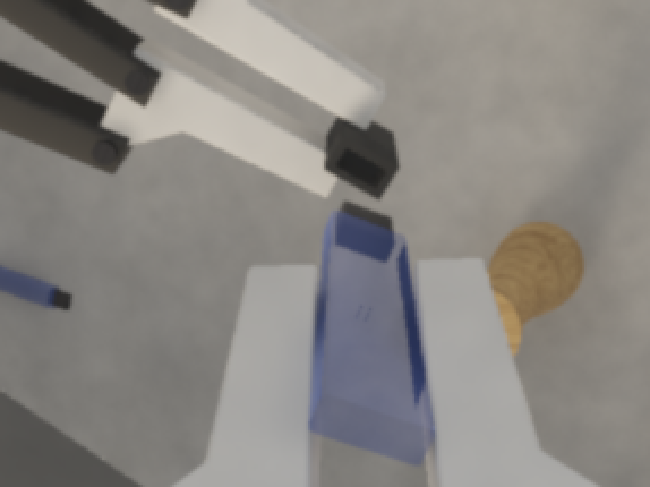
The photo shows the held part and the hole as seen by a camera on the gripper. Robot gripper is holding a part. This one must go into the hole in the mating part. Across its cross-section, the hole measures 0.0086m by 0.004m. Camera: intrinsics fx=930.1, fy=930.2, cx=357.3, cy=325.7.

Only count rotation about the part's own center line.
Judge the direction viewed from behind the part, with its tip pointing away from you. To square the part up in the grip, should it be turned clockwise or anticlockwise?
Anticlockwise
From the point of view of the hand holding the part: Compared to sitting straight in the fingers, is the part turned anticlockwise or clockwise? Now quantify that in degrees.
Clockwise, 24°
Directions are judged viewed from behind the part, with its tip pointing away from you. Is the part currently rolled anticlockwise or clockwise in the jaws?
Clockwise
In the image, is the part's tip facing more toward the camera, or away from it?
Away
